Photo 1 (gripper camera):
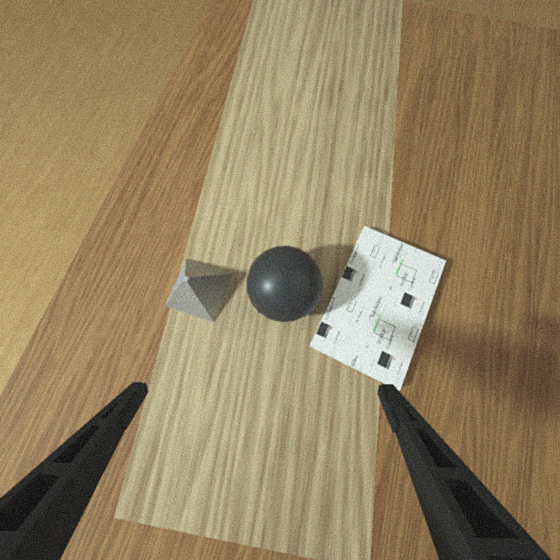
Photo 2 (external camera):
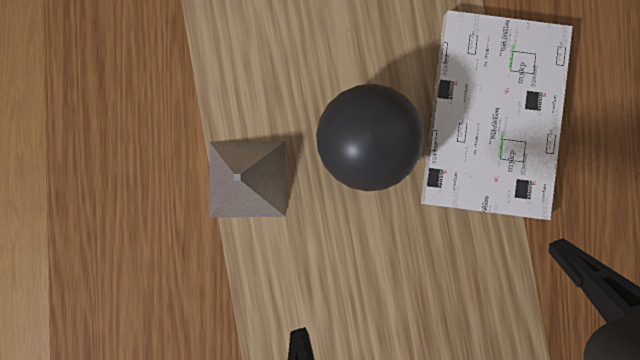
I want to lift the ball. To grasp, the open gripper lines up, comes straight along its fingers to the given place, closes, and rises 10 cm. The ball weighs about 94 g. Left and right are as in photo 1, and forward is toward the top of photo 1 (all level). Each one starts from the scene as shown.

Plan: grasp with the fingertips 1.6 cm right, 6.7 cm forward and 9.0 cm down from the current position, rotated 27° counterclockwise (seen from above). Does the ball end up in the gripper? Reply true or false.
true

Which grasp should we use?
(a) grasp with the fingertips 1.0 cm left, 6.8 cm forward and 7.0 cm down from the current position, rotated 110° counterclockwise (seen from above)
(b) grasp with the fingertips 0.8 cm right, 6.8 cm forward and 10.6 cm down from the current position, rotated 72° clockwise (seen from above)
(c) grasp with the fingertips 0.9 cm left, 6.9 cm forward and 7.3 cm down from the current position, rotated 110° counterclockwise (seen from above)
(b)

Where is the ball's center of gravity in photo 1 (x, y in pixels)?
(284, 283)

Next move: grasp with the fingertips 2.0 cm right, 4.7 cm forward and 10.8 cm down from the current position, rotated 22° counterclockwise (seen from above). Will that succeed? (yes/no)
no

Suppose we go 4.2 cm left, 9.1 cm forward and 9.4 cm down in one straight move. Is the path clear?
No.

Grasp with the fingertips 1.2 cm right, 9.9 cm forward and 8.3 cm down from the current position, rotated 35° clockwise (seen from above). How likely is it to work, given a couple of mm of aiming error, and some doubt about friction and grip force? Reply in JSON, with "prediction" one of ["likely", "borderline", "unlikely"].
{"prediction": "unlikely"}

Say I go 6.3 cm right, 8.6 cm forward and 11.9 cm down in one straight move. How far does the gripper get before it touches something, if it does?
About 10.8 cm

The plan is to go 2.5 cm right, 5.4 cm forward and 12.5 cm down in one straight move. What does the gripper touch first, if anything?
The notebook

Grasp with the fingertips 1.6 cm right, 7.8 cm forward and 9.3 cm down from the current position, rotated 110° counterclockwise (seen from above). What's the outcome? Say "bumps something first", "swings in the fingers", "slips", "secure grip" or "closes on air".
secure grip

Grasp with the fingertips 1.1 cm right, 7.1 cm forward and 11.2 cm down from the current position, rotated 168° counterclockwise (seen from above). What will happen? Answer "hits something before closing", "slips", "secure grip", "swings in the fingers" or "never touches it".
secure grip
